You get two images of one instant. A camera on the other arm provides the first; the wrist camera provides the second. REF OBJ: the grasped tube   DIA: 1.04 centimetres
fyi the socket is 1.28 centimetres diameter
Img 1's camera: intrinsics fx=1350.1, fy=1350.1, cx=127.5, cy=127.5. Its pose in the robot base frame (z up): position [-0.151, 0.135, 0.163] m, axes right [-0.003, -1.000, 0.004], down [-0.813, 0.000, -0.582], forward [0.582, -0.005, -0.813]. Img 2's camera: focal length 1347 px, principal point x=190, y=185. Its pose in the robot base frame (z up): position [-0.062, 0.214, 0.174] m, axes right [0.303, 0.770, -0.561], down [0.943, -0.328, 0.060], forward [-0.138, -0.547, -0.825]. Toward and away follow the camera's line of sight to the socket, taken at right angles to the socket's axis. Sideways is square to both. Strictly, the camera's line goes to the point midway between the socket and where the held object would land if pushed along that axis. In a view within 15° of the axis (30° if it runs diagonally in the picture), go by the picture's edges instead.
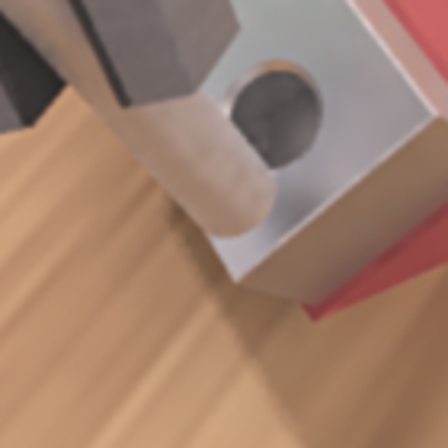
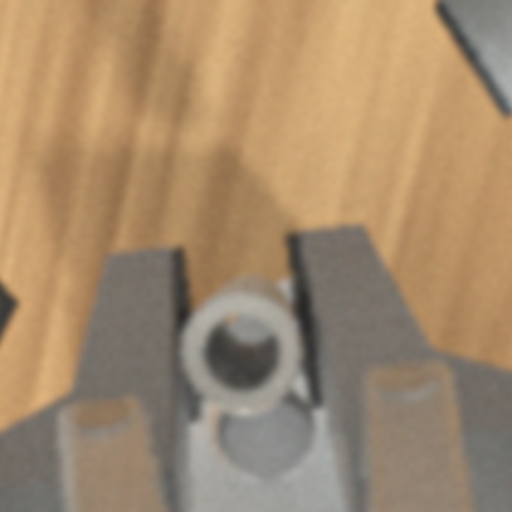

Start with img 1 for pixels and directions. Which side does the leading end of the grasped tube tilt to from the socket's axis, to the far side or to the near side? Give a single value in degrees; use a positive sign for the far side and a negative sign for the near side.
-10
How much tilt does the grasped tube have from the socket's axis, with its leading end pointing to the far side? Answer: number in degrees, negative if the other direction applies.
-10
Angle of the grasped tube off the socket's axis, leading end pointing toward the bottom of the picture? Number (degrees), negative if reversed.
19
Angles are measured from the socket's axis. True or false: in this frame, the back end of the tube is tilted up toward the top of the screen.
True
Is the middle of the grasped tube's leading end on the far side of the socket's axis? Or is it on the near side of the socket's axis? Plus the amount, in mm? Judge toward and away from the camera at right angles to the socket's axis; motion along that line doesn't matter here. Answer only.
near side, 5.9 mm
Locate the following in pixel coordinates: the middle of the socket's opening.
x=268, y=117
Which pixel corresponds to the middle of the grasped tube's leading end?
x=236, y=199
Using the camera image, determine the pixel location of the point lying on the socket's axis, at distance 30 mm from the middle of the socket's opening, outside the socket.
x=133, y=49
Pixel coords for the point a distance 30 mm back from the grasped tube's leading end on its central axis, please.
x=101, y=43
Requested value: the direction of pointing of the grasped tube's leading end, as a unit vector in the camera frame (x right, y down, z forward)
[0.51, 0.56, 0.65]
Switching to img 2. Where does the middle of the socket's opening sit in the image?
x=265, y=425
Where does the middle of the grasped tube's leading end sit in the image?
x=251, y=316
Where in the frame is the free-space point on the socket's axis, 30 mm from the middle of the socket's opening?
x=256, y=362
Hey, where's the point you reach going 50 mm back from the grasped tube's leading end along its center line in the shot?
x=243, y=348
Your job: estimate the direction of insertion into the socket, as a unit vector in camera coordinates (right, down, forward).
[0.08, 0.39, 0.92]
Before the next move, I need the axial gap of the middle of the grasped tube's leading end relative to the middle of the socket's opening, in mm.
8.5 mm
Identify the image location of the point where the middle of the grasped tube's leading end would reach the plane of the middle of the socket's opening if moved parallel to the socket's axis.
x=254, y=335
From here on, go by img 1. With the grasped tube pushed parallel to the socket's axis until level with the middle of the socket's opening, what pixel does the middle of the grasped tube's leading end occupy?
x=271, y=213
